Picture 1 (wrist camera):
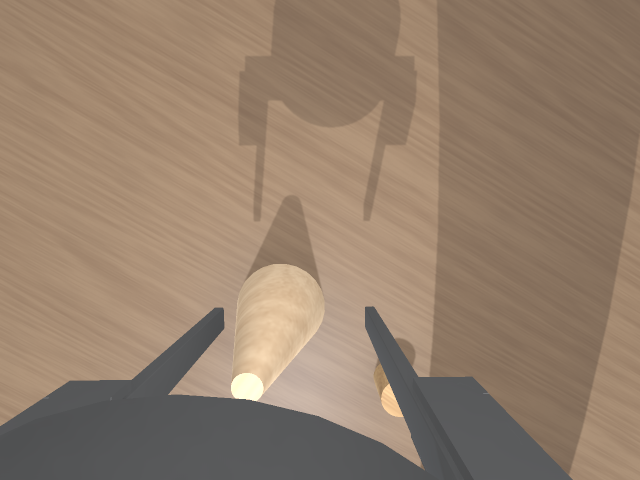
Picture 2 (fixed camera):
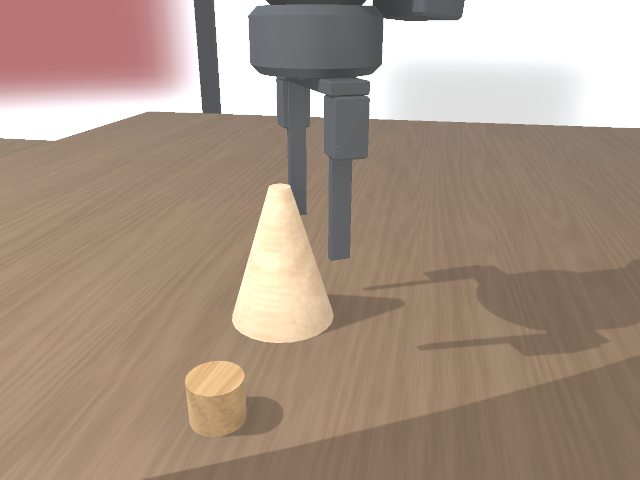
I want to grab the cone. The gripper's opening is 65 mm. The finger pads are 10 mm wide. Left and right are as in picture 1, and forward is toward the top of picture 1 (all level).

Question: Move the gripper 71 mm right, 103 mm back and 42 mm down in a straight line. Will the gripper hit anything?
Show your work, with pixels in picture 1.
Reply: Path of the gripper's tip: (294, 317) to (406, 438)
Height above the table: 56 mm to 15 mm
After 9 mm, a finger hits the cone at (236, 339).
Answer: Yes
